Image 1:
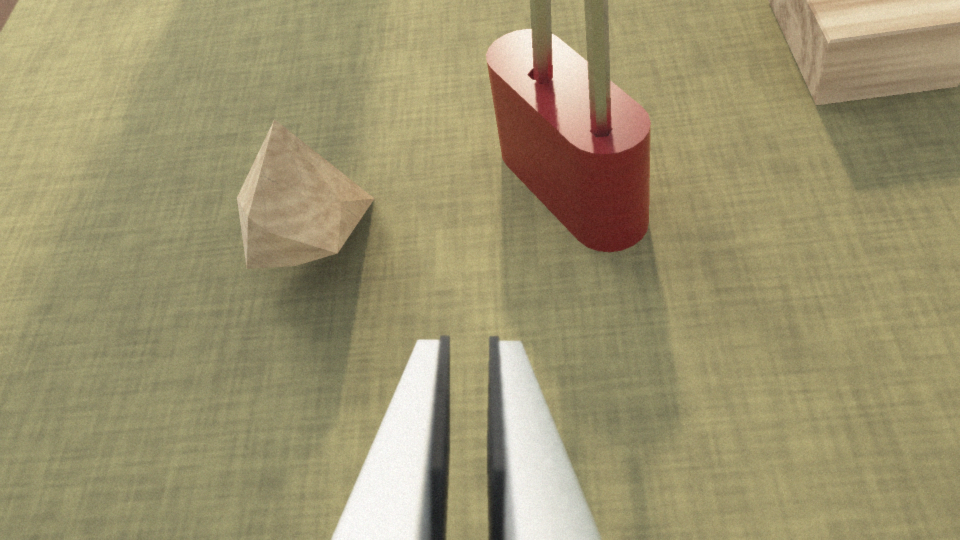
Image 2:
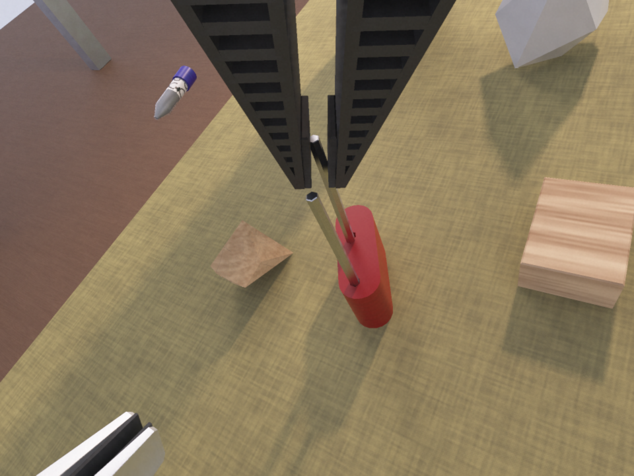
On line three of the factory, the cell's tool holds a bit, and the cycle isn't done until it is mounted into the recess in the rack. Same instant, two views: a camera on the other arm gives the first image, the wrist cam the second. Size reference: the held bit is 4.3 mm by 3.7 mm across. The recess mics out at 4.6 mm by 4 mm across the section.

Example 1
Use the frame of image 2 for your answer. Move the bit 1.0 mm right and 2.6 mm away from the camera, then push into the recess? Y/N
No. Swing the bit's upper end 2° left, pivoting on its tip. Then make that move, and guide it straight in.

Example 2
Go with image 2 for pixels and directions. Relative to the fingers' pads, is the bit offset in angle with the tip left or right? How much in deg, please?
Right, 14°
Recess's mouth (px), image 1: (537, 73)
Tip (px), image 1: (543, 79)
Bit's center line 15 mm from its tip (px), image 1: (541, 21)
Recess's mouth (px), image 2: (351, 235)
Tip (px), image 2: (350, 240)
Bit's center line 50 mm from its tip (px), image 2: (322, 163)
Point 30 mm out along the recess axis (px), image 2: (332, 193)
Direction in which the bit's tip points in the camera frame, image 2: [0.27, 0.56, 0.79]
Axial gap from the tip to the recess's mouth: 0.2 mm
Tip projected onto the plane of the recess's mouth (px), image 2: (351, 240)
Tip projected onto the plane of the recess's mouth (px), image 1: (543, 80)
